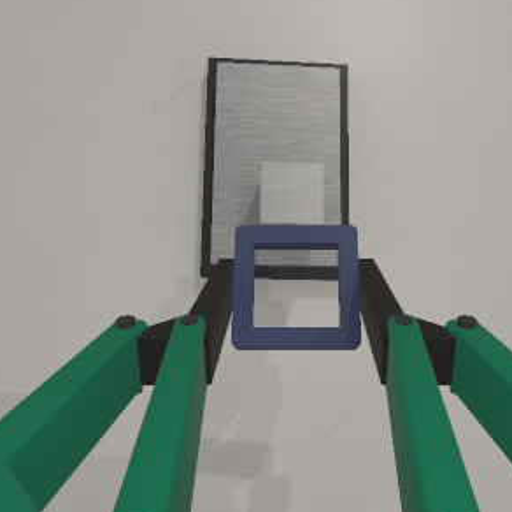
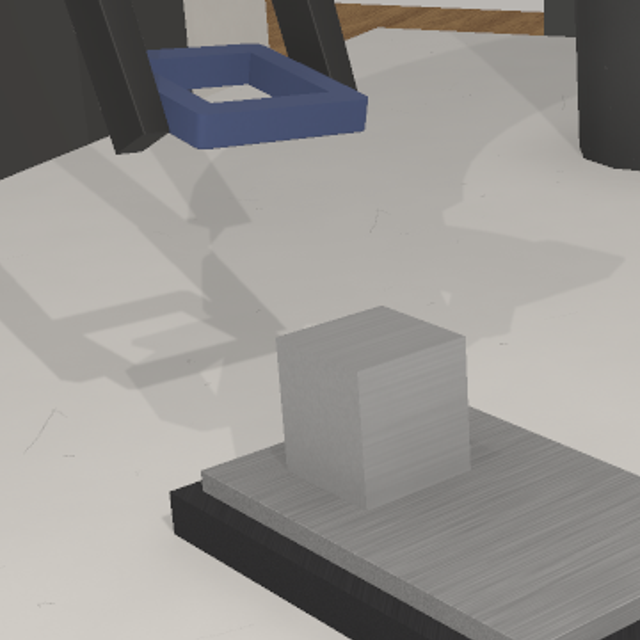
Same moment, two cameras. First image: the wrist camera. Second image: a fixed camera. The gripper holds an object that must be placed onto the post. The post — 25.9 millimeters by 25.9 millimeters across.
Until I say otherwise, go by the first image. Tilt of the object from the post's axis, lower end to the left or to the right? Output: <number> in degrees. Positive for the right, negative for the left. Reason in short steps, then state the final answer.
Lower end at [296, 289]
10 mm back along its center line: [296, 281]
If it were straight, that would be at [299, 286]
The difference has a component of 2.7 px to the left
At about 3.19 px/mm, that's 2.7 / 3.19 = 0.8 mm
Its upper end leans asin(0.8 / 10) = 5° that way, so its lower end points to the right
Answer: 5
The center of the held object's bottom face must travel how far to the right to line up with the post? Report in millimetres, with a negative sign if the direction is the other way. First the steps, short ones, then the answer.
Lower end at [296, 289], post at [291, 192]
Gap along the axis ≈ 37.1 mm
Pushed straight on, it lands at [288, 300]
Its miss has a component of 3.4 px to the left
Scale that way ≈ 2.46 px/mm
Offset = 3.4 / 2.46 = 1.4 mm
Answer: 1.4
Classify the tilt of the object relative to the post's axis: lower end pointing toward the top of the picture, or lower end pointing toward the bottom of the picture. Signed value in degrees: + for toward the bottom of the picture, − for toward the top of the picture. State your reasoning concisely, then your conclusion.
Lower end at [296, 289]
10 mm back along its center line: [296, 281]
If it were straight, that would be at [299, 286]
The difference has a component of 5.0 px toward the top of the picture
At about 3.2 px/mm, that's 5.0 / 3.2 = 1.6 mm
Its upper end leans asin(1.6 / 10) = 9° that way, so its lower end points toward the bottom of the picture
Answer: 9
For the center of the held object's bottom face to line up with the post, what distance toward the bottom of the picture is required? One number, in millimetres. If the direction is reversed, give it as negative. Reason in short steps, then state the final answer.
Lower end at [296, 289], post at [291, 192]
Gap along the axis ≈ 37.1 mm
Pushed straight on, it lands at [288, 300]
Its miss has a component of 107.2 px toward the bottom of the picture
Scale that way ≈ 2.43 px/mm
Offset = 107.2 / 2.43 = 44.1 mm
Answer: -44.1
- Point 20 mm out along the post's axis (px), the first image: [296, 177]
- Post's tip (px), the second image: [370, 336]
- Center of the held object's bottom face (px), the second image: [229, 109]
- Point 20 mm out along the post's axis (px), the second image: [363, 236]
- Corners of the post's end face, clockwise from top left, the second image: [275, 337], [382, 305], [465, 336], [357, 371]
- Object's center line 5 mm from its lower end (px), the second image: [231, 85]
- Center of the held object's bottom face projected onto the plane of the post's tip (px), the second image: [245, 284]
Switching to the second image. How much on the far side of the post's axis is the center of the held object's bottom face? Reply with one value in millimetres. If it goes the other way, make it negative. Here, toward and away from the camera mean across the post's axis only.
37.1
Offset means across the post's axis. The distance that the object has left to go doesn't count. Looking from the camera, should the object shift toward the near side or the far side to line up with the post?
Near side
